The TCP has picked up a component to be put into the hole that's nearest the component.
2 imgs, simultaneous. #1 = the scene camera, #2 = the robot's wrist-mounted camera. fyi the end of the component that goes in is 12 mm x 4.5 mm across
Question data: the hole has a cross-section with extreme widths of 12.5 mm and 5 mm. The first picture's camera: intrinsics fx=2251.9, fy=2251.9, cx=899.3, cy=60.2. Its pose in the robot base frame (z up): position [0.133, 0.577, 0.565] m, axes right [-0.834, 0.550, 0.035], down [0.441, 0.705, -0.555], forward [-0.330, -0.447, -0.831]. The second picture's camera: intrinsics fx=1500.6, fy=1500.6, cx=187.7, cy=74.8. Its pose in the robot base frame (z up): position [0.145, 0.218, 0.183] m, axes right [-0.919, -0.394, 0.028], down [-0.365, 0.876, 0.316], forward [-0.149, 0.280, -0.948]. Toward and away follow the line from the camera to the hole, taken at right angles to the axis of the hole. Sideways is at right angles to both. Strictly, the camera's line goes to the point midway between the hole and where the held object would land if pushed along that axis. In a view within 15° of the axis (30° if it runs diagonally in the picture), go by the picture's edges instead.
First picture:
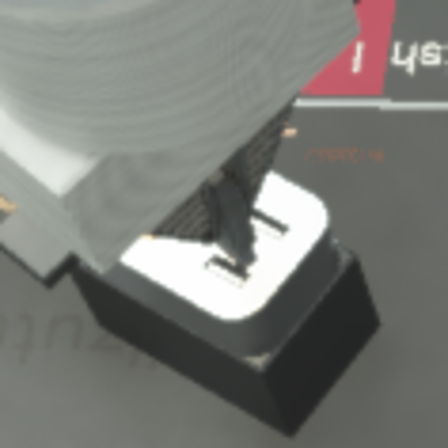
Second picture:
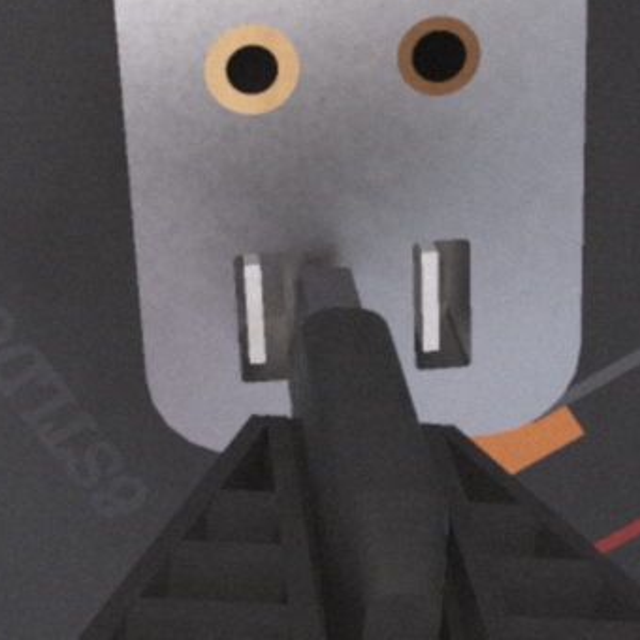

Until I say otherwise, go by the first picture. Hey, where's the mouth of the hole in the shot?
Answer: (227, 270)
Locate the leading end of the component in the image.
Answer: (236, 252)
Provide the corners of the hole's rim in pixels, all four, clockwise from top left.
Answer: (213, 251), (253, 274), (240, 289), (200, 266)
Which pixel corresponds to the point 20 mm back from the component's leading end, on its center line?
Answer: (220, 212)
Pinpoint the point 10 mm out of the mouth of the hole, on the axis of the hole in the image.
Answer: (218, 250)
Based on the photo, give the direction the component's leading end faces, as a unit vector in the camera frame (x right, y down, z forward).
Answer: [-0.06, 0.55, 0.84]
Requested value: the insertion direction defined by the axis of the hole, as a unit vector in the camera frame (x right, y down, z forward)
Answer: [-0.04, 0.56, 0.83]
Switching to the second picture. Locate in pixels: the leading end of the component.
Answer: (318, 328)
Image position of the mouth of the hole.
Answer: (265, 318)
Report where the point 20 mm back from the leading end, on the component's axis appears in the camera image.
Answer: (349, 462)
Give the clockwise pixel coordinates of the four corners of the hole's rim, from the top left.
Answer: (233, 255), (291, 251), (297, 379), (241, 383)
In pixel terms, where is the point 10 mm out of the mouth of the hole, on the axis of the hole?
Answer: (275, 376)
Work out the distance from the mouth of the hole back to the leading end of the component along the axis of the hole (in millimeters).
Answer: 2
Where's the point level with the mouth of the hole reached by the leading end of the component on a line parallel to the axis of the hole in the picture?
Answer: (315, 314)
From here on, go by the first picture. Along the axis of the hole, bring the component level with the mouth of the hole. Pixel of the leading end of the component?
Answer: (238, 256)
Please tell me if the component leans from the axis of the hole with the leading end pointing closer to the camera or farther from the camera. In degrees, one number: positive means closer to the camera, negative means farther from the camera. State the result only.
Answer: -1
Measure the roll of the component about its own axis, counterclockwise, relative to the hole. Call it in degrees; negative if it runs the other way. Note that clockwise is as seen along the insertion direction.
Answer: -7
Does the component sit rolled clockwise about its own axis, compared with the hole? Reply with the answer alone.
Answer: Yes
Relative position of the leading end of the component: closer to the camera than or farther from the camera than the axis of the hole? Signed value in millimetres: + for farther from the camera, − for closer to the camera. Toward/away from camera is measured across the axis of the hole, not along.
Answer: 2
